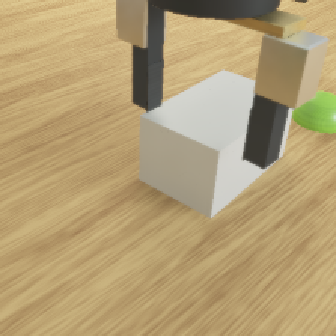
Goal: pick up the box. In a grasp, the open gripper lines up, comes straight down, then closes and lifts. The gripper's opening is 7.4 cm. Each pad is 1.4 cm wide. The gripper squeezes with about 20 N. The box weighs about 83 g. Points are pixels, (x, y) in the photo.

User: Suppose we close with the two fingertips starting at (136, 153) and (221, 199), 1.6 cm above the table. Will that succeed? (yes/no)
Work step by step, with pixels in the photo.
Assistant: Way in: clear.
The fingers overlap it by 3.6 cm from their tips.
Width at the pads: 6.2 cm
Once gripped, the pads press on it head-on.
Weight: about 83 g
Center of mass: (217, 137), 4.8 cm horizontally from the middle of where it's gripped
The pads can hold that.
Answer: yes
